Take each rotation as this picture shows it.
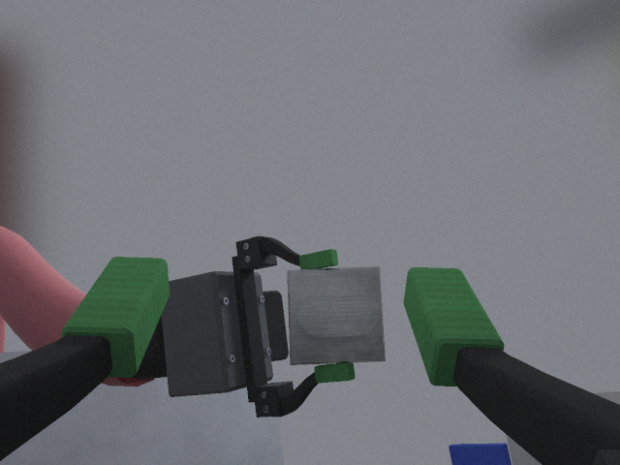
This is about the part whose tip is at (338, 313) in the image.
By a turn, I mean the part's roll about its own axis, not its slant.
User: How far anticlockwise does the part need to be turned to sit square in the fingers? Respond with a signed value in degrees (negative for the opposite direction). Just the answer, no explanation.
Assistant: 5.7

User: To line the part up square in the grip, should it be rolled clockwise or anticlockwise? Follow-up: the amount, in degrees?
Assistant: anticlockwise, 5.7°
